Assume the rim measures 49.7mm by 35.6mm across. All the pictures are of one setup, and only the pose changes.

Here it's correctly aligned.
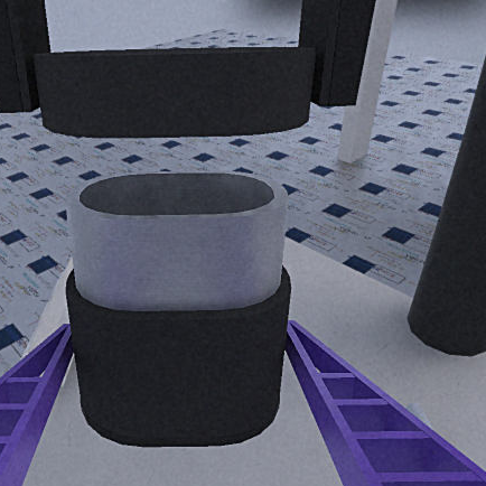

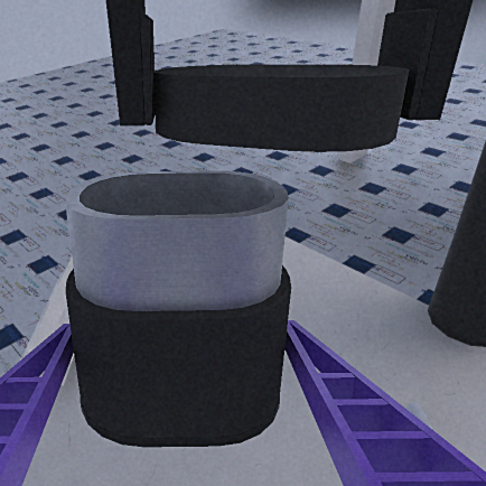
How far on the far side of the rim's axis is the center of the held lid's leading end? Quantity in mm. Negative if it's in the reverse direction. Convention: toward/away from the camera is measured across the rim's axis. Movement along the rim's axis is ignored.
11.9
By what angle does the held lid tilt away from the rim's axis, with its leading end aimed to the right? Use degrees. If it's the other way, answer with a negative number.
0
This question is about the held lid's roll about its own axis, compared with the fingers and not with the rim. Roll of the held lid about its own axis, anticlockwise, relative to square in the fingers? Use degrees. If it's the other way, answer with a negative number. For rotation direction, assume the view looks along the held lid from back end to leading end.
-25
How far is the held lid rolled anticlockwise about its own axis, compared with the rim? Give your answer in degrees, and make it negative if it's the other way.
-25

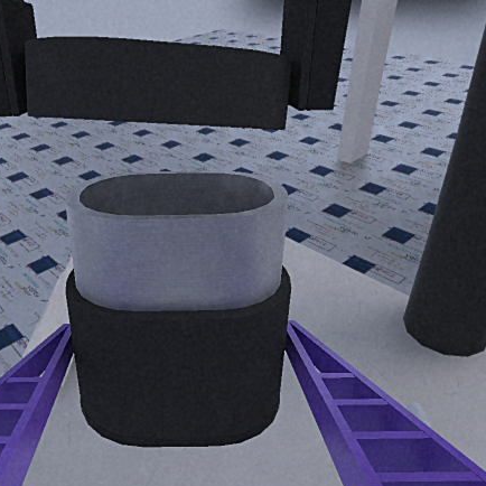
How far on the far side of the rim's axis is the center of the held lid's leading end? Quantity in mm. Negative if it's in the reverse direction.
2.4
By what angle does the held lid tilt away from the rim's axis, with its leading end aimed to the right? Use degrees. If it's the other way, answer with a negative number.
-4
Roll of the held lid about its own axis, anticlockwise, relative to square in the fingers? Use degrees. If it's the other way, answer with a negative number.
9
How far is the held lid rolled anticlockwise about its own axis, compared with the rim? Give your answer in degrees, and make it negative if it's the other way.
9

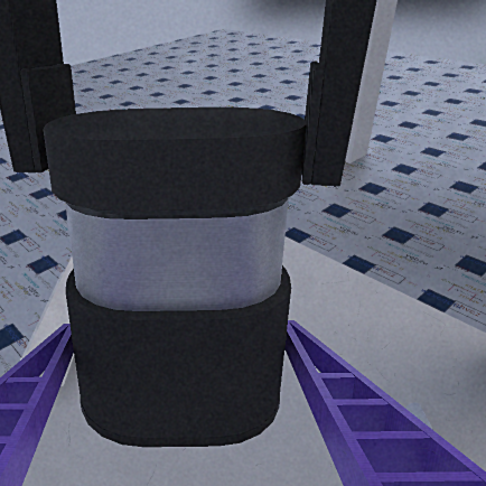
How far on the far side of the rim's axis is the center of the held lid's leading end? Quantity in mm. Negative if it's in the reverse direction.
0.4
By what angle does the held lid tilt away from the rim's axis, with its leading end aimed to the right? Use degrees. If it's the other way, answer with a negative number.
0
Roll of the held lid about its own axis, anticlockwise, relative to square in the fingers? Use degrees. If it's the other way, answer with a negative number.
13
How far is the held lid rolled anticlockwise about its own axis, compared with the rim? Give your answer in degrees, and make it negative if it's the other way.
0

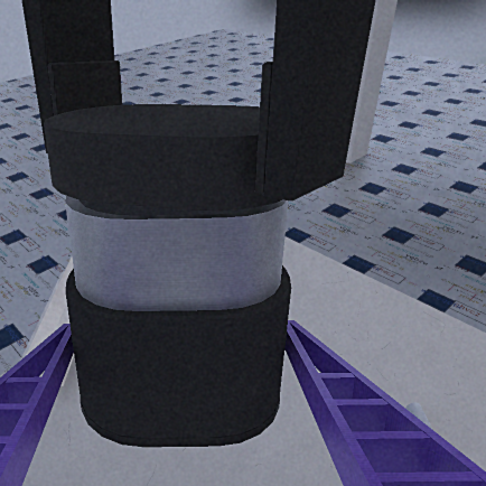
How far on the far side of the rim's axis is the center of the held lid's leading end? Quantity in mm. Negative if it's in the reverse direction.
0.0
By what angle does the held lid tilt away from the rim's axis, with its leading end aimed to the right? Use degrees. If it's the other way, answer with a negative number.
0
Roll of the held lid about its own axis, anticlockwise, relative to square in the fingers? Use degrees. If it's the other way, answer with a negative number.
24
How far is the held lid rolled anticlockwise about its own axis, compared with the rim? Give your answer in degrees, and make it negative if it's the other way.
-17

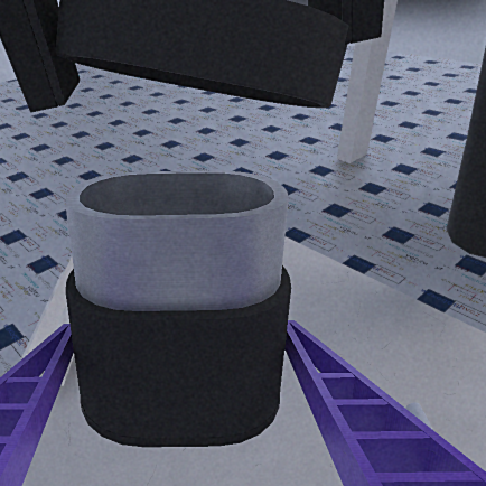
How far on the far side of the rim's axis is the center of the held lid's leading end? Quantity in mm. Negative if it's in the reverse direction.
-1.6
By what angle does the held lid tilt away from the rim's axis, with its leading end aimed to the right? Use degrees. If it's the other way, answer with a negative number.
-11
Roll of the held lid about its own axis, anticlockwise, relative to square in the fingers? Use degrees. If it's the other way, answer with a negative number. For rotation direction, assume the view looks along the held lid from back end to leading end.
3
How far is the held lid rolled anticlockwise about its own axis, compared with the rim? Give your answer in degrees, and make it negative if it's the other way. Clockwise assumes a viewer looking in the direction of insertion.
1
